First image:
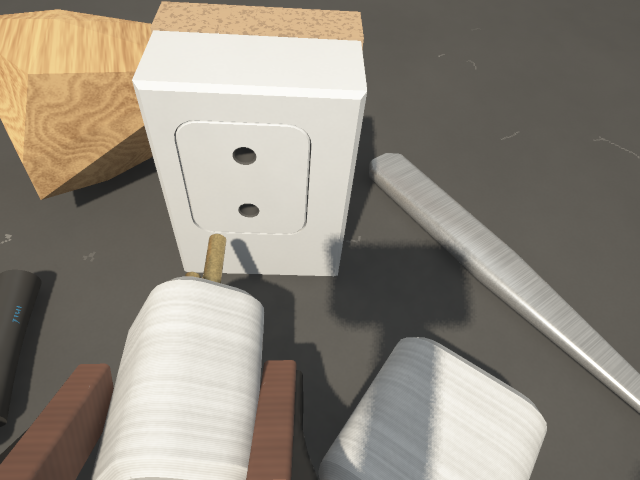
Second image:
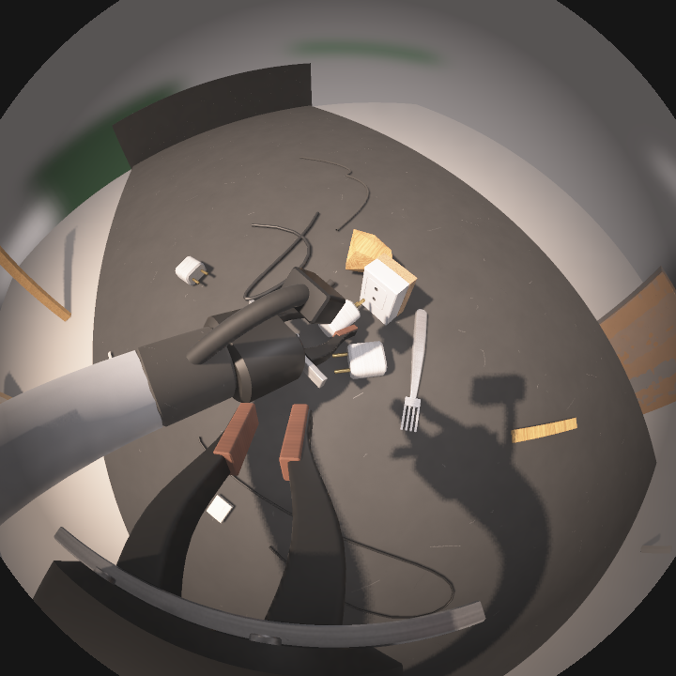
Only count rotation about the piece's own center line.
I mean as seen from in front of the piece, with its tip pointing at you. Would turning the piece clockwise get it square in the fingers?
yes
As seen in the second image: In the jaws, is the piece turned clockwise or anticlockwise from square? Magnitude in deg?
clockwise, 30 degrees
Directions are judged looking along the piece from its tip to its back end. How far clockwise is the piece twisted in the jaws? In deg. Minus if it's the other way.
-30
